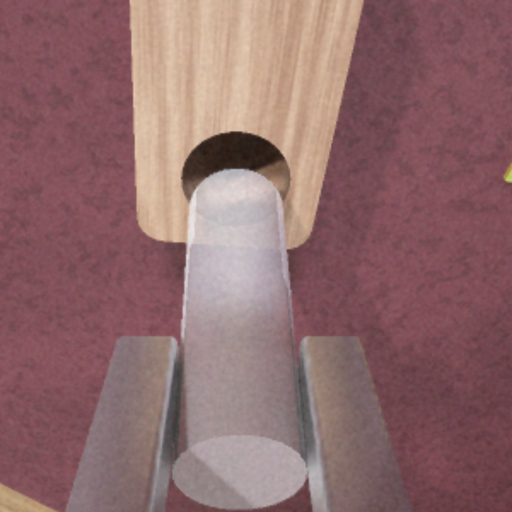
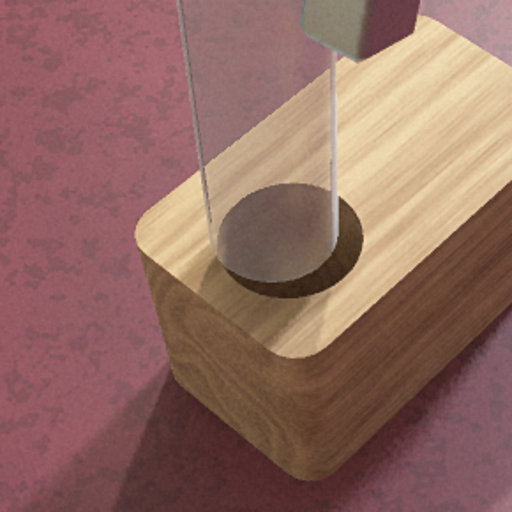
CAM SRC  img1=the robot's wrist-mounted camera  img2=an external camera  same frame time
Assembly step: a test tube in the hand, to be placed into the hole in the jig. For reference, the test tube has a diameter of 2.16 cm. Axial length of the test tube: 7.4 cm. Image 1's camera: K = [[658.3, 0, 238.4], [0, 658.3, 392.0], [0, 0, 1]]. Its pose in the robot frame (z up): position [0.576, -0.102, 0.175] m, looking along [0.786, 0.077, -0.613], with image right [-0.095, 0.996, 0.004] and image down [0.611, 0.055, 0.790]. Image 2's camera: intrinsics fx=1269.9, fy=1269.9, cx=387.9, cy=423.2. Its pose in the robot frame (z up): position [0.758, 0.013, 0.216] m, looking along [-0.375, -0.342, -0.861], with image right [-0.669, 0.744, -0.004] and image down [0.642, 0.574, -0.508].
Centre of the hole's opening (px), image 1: (236, 182)
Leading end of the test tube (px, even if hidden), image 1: (236, 208)
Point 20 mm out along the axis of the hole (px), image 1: (236, 237)
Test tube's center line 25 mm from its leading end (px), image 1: (237, 278)
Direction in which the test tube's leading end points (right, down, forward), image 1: [-0.01, -0.76, 0.65]
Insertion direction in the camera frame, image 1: [0.00, -0.79, 0.61]
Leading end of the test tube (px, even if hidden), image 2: (274, 235)
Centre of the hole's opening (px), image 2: (290, 239)
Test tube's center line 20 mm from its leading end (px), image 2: (267, 150)
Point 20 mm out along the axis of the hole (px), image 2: (281, 159)
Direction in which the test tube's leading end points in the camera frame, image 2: [-0.03, 0.54, 0.84]
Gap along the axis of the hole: 4.8 mm
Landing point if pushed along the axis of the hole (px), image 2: (276, 253)
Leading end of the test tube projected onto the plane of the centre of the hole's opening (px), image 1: (236, 196)

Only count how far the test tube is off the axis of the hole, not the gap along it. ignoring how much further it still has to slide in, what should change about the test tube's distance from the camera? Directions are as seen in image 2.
make it farther

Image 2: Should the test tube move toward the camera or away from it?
away

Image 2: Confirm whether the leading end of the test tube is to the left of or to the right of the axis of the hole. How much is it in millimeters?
2.7 mm left

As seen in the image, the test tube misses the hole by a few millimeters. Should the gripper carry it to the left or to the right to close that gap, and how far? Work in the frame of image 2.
To the right, 2.7 mm

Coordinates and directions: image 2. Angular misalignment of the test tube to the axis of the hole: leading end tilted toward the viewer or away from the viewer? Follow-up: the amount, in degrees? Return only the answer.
2 deg toward

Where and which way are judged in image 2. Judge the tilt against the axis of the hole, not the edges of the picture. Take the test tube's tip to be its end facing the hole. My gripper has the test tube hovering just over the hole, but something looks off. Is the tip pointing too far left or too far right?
Too far left.

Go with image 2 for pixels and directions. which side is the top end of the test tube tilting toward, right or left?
right
